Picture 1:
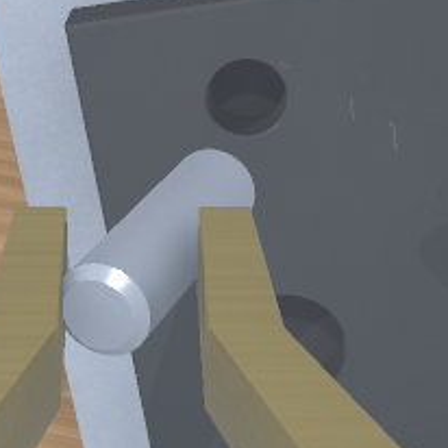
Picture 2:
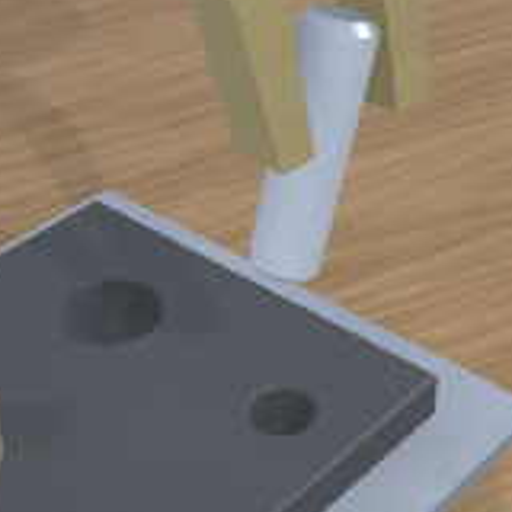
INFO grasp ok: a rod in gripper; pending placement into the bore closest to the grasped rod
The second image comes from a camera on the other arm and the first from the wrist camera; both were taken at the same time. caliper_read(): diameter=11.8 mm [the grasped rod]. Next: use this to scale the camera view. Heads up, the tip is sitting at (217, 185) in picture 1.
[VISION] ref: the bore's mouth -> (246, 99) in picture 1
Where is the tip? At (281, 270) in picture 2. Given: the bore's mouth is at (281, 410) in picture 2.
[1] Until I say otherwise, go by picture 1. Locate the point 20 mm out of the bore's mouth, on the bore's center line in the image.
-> (245, 146)

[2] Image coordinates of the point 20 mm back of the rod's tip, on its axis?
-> (164, 243)

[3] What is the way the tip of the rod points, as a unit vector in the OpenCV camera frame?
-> [0.39, -0.42, 0.82]

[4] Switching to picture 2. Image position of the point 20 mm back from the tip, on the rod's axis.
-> (309, 153)

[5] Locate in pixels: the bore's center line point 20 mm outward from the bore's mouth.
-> (277, 322)

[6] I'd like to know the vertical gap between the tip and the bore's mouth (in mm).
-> 27.0

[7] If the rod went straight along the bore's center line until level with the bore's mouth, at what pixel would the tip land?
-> (286, 392)

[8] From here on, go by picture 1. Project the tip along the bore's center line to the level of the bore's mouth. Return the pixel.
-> (223, 117)

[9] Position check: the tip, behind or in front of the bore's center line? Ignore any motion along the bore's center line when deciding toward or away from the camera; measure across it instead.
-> behind

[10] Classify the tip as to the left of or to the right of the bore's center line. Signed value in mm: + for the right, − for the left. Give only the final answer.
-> -3.5

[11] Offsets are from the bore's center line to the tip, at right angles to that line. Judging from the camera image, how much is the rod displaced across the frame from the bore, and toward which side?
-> 3.5 mm toward the left

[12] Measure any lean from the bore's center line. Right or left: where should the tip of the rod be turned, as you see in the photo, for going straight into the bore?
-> left

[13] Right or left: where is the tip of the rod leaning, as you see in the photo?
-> right
